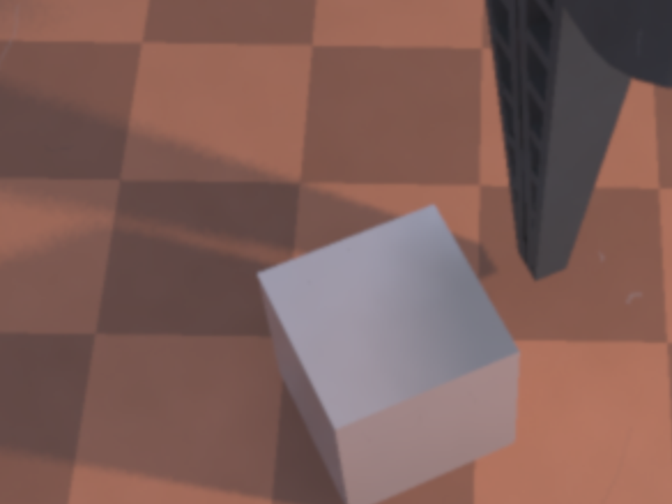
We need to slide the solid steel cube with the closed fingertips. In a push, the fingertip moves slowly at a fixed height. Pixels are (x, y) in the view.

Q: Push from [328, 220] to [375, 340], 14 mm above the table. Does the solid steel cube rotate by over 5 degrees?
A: No
